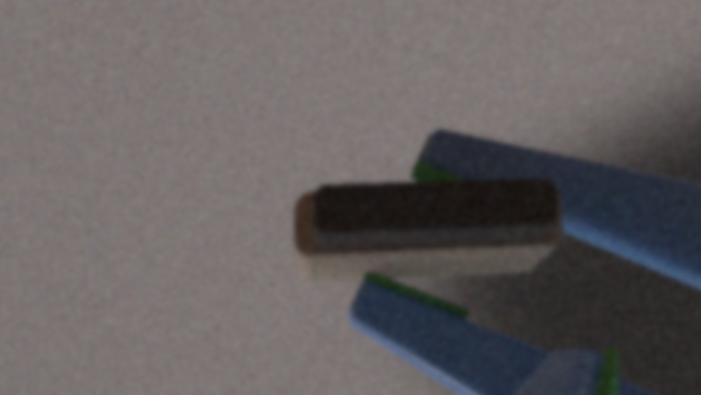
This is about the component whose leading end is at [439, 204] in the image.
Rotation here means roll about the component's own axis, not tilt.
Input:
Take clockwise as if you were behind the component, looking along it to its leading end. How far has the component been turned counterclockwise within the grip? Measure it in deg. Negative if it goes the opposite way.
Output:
-25
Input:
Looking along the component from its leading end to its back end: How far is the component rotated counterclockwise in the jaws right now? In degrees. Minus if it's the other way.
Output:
+25
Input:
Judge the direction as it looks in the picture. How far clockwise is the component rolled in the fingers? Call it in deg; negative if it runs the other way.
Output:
-25
